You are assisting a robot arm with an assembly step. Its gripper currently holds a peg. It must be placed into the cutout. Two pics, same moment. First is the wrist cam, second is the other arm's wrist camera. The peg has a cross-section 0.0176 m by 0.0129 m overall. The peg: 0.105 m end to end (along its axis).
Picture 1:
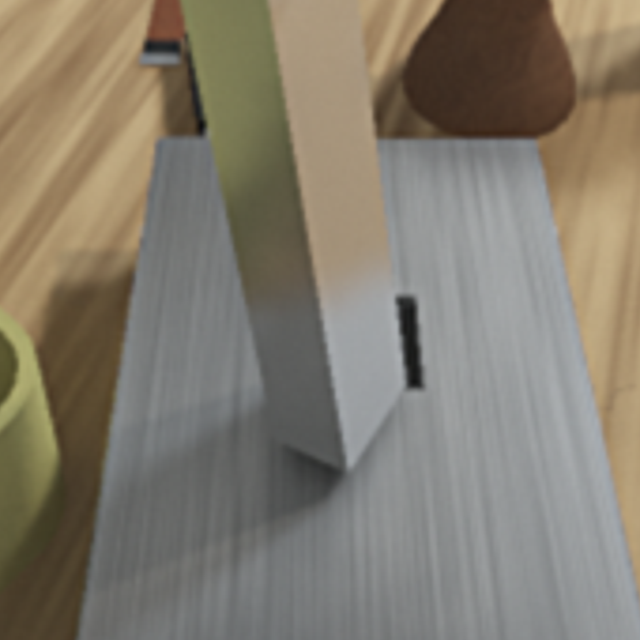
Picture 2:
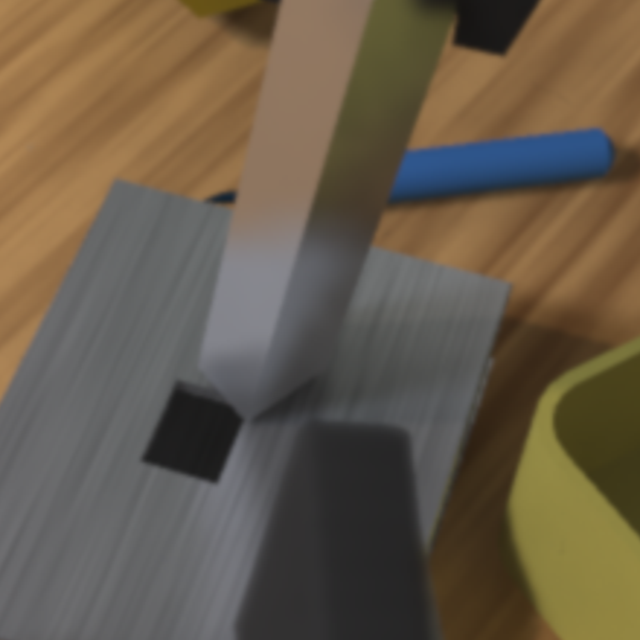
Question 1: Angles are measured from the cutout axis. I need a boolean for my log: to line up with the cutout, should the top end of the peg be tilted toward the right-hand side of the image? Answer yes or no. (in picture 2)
no
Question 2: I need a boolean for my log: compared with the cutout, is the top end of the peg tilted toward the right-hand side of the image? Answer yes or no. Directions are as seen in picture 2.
yes
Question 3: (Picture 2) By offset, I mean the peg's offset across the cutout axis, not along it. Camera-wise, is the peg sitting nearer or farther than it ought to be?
farther
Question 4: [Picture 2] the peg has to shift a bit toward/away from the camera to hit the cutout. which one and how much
toward, 12.5 mm
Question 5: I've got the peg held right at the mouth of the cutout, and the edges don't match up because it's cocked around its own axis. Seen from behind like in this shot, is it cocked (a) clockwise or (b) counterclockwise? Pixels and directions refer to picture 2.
a
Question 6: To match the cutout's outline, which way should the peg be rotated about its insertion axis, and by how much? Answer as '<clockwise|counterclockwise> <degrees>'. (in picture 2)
counterclockwise 32
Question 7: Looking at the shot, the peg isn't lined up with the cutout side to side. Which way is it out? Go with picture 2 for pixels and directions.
Right
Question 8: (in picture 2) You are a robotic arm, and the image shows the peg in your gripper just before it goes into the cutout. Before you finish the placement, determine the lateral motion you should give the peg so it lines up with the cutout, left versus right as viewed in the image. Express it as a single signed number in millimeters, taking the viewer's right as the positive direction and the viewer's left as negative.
-10.1 mm
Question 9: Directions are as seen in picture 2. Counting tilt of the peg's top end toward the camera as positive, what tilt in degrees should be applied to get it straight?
-9°
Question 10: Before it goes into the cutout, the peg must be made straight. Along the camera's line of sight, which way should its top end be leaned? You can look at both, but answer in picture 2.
Away from the camera
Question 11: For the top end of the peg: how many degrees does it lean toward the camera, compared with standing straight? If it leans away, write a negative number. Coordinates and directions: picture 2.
+9°
